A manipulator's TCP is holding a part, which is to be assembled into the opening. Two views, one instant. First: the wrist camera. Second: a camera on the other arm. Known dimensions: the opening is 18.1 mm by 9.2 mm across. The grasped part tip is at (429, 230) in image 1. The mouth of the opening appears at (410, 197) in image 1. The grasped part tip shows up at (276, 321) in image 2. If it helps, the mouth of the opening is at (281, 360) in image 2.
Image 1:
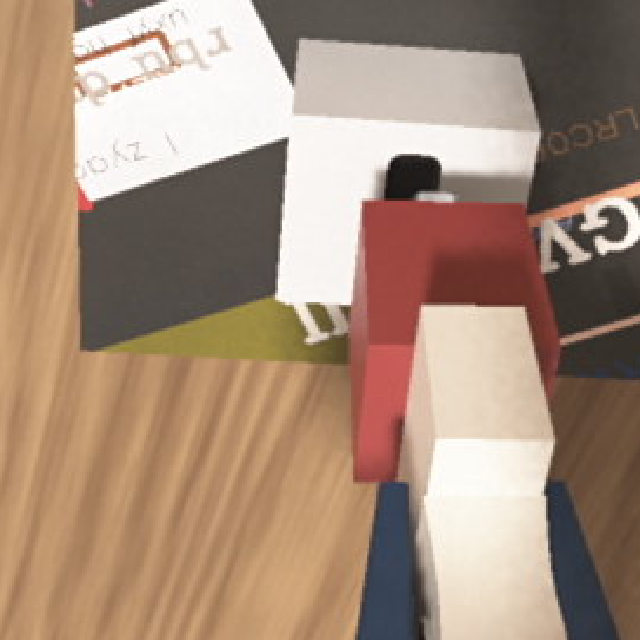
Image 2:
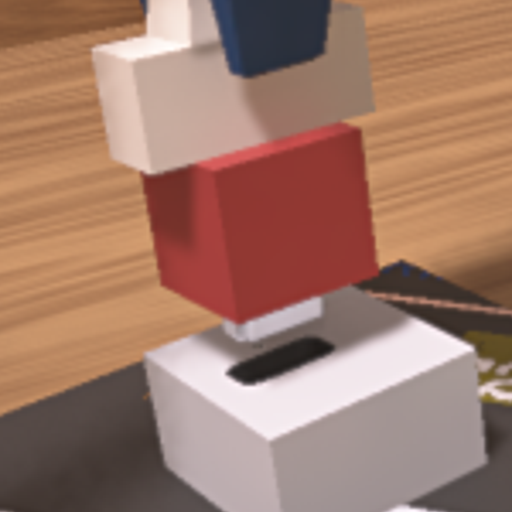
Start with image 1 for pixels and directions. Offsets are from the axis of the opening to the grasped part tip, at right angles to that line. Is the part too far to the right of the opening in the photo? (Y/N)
Y
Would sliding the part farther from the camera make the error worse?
Yes
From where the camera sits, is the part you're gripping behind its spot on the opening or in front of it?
Behind
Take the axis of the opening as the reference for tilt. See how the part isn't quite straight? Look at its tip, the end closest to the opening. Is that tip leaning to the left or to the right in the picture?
Left
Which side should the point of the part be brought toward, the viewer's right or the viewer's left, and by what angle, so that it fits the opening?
The viewer's right, 2.0°
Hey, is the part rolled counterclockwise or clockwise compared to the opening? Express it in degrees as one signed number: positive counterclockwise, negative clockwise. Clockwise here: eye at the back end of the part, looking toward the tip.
0.8
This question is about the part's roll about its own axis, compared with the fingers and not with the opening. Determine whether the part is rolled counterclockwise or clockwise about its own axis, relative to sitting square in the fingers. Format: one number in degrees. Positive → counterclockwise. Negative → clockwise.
-5.6
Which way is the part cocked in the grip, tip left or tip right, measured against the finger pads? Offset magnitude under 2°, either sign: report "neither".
left
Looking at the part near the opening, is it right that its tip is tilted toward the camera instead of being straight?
Yes
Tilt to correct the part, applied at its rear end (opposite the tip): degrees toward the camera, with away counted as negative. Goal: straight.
2.1°
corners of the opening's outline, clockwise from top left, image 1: (388, 151), (444, 155), (431, 241), (377, 238)
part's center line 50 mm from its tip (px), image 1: (473, 560)
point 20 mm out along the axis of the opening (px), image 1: (416, 292)
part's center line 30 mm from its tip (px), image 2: (249, 148)
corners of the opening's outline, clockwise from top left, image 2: (219, 370), (312, 332), (342, 349), (247, 389)
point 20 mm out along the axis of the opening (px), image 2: (263, 249)
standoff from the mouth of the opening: 5.4 mm
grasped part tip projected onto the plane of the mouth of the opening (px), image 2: (280, 350)
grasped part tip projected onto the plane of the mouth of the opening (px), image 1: (426, 206)
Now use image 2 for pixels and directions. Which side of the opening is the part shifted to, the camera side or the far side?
The far side, 3.5 mm.
